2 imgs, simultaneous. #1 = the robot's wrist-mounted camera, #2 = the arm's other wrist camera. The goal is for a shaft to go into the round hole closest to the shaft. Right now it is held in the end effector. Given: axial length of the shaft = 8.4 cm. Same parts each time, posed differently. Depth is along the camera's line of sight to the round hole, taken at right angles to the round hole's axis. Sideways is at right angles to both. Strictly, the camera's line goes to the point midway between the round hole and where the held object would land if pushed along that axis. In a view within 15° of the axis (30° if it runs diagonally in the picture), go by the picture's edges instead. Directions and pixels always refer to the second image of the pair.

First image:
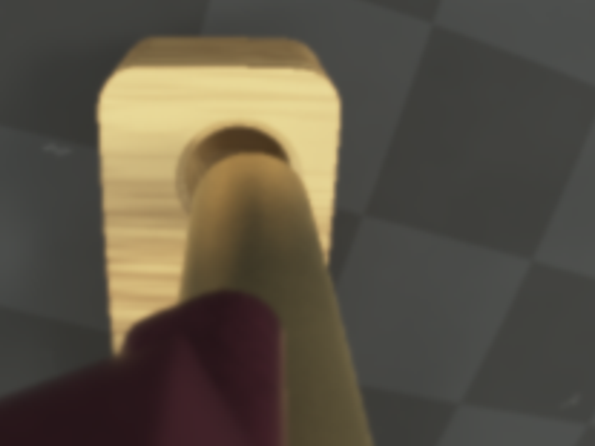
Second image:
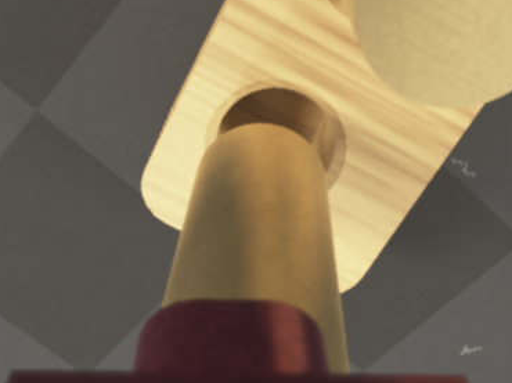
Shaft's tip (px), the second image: (260, 186)
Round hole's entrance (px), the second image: (274, 149)
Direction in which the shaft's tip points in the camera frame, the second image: [0.06, -0.49, 0.87]
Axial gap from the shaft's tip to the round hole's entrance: 17.6 mm

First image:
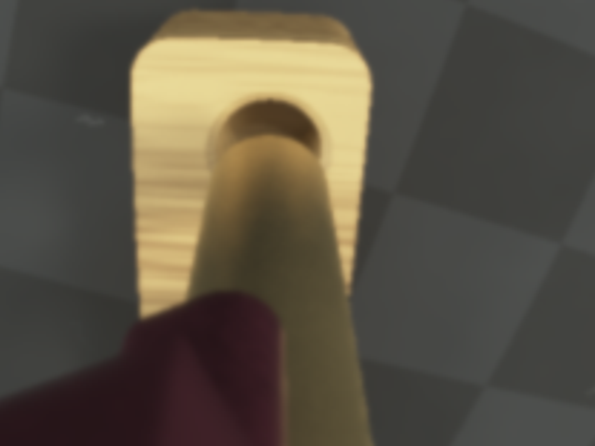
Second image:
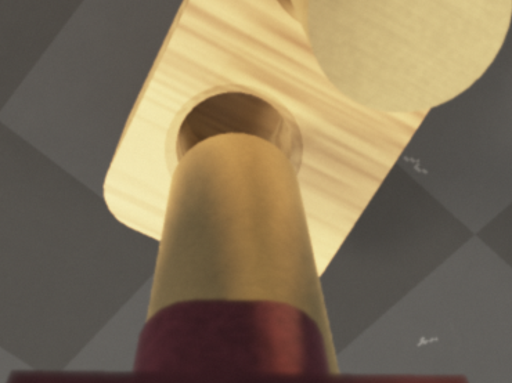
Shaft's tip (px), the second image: (234, 195)
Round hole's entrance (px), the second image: (233, 152)
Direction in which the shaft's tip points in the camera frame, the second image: [0.00, -0.47, 0.88]
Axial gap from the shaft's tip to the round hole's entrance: 20.5 mm

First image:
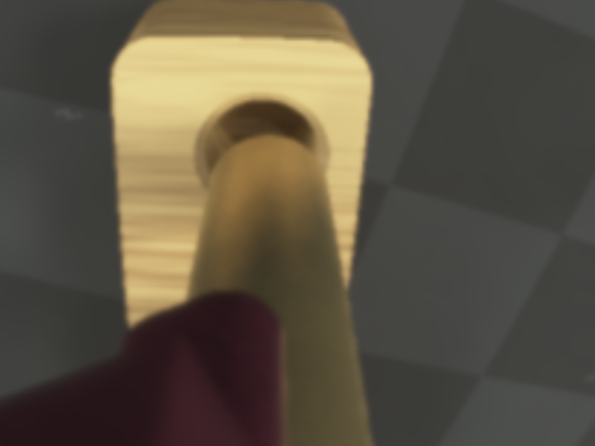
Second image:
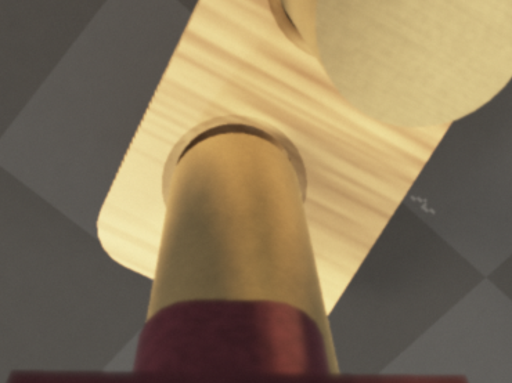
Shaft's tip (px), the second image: (234, 195)
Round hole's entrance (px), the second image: (234, 186)
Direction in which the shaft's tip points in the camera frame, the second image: [0.00, -0.47, 0.88]
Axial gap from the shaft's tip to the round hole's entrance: 11.1 mm

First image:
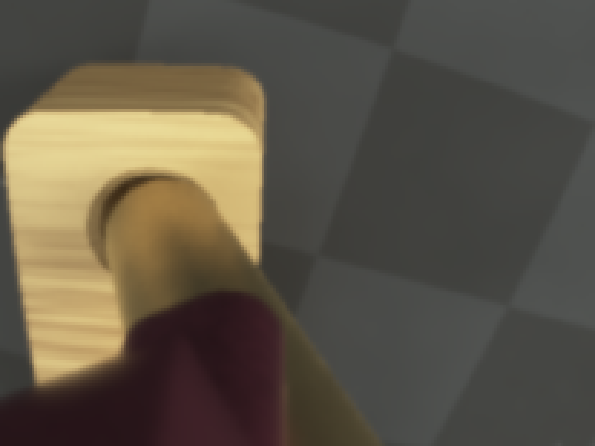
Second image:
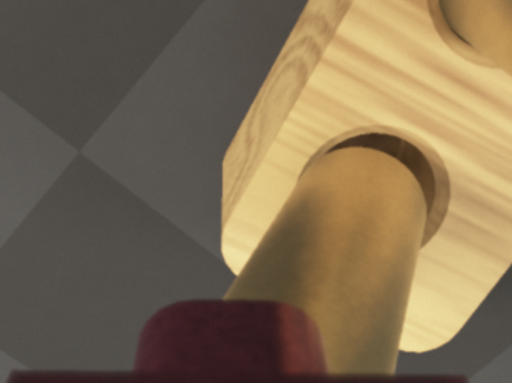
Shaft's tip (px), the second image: (358, 211)
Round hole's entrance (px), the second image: (371, 200)
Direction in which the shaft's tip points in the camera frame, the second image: [0.30, -0.44, 0.85]
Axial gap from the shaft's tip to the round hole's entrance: 4.2 mm

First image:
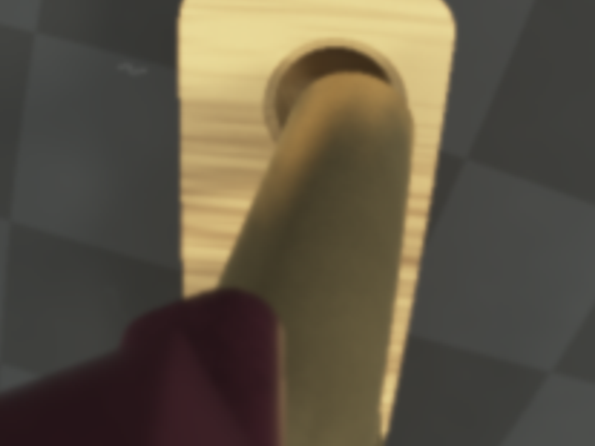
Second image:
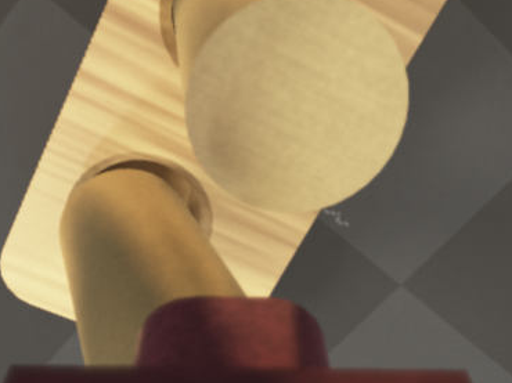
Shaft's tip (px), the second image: (124, 231)
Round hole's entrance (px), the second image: (139, 222)
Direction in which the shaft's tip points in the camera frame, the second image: [-0.27, -0.39, 0.88]
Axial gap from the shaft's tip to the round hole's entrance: 8.1 mm

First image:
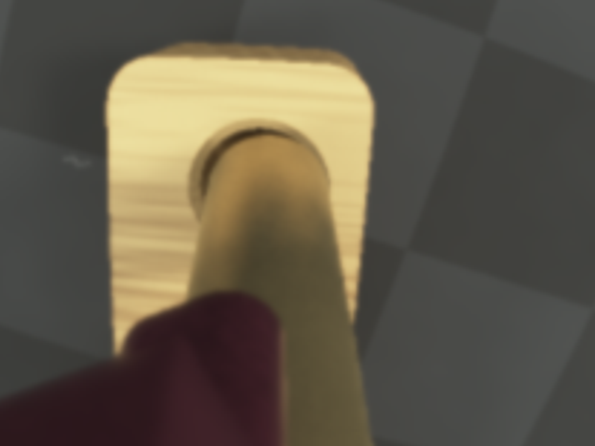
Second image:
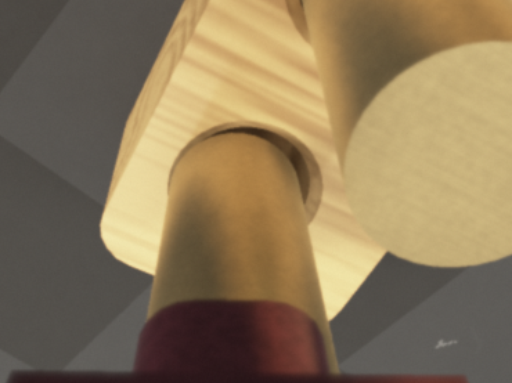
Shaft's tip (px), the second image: (234, 195)
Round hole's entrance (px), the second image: (245, 191)
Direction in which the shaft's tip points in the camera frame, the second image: [0.00, -0.47, 0.88]
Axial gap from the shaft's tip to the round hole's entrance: 2.5 mm
